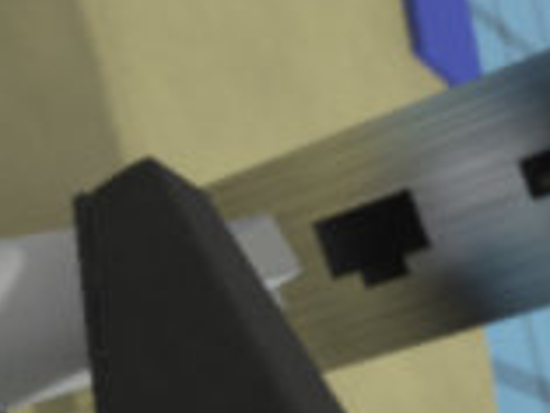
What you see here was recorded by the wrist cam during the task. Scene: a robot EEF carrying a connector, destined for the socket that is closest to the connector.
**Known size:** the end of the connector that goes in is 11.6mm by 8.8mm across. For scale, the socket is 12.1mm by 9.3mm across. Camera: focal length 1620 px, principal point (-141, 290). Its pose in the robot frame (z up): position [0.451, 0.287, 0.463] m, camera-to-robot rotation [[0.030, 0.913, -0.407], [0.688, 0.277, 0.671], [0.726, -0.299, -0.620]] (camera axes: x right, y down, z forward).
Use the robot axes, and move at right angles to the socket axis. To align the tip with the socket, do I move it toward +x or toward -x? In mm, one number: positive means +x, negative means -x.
1.0
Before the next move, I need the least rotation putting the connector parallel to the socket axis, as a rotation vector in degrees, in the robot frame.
[0, 0, 2]
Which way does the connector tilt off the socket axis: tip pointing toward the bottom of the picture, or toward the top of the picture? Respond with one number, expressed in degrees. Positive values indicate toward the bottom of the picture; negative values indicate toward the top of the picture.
2.3
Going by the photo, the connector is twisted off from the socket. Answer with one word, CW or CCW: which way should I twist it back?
CW
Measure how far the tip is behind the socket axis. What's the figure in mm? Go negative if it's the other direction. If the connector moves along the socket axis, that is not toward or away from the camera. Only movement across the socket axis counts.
4.8
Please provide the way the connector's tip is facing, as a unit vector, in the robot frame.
[-0.41, 0.91, 0.00]
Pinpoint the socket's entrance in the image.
(370, 234)
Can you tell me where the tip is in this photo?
(241, 269)
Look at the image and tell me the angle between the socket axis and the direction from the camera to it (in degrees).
21.3 deg
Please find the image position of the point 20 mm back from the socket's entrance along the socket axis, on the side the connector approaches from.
(300, 259)
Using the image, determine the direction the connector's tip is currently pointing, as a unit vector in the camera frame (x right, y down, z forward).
[0.62, -0.12, 0.78]
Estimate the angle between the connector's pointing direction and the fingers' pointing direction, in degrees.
55.5 deg
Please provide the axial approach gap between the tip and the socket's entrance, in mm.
23.7 mm
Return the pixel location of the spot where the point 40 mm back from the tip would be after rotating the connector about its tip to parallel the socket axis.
(40, 339)
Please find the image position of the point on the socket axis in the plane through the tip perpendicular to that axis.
(286, 264)
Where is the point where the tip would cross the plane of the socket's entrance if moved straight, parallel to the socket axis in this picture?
(328, 239)
